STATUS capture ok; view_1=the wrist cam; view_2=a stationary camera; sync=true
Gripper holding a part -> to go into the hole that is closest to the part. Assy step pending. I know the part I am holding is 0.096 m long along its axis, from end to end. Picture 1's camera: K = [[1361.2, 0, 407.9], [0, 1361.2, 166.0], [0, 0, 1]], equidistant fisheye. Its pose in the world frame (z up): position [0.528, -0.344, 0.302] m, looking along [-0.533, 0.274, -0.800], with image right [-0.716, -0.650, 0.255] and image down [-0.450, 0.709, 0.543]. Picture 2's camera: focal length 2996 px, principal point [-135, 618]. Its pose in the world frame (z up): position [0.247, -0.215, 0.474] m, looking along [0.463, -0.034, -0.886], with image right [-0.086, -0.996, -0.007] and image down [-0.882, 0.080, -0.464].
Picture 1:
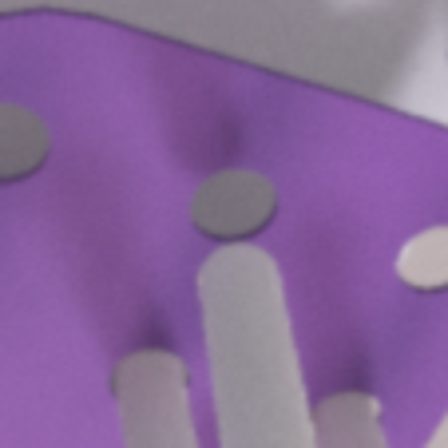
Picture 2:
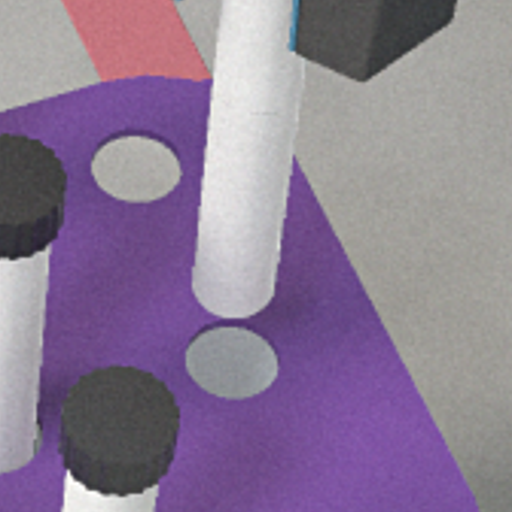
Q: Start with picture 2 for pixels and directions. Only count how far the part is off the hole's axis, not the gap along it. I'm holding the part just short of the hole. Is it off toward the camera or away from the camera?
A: It's off away from the camera.
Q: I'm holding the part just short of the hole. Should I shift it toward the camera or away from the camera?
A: I should shift it toward the camera.
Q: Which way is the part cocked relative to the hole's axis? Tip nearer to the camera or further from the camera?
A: Nearer
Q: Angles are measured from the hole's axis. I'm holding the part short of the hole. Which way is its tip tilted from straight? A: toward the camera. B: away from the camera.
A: A
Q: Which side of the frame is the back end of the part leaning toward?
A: Left
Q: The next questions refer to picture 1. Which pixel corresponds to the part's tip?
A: [237, 272]
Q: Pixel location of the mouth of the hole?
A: [234, 207]
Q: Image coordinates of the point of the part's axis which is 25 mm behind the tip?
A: [261, 408]
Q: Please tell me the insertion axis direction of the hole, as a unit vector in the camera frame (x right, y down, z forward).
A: [-0.25, -0.54, 0.80]
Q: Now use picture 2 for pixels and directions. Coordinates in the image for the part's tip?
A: [232, 289]
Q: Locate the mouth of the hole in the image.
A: [232, 358]
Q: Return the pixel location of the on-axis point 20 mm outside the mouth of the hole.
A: [249, 268]
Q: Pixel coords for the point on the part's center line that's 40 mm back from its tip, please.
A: [259, 72]
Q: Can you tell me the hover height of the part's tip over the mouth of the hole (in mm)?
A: 13.9 mm
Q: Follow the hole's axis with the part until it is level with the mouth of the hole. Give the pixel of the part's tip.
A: [221, 351]
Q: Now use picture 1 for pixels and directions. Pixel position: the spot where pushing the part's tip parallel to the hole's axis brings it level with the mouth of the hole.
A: [221, 209]
